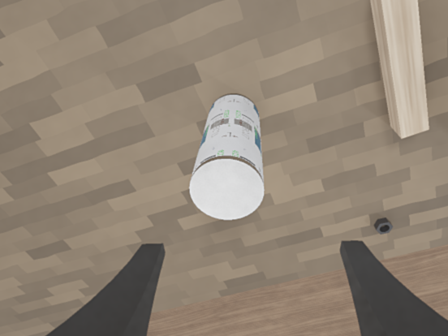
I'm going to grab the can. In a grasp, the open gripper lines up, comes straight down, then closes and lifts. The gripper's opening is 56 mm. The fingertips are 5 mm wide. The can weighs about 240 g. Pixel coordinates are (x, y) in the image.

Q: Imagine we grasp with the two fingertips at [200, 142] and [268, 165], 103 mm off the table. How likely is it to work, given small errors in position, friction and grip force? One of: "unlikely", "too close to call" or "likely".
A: likely
